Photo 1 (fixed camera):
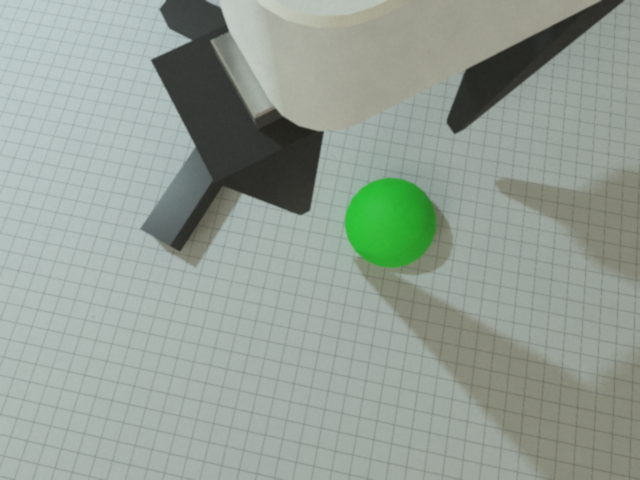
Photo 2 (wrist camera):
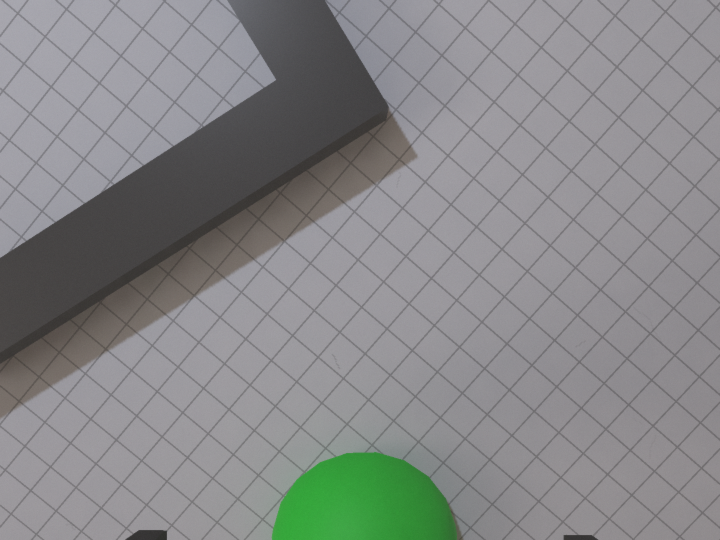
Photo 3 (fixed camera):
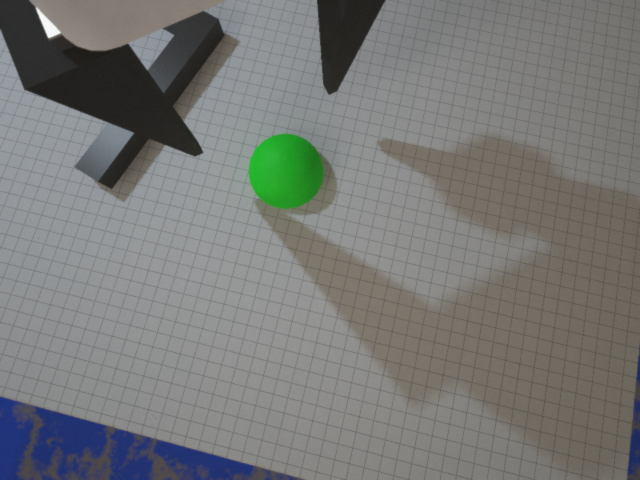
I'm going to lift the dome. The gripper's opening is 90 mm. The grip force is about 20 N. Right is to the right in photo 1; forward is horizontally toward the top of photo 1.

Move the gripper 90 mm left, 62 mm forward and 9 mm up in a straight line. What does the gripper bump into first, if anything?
Nothing
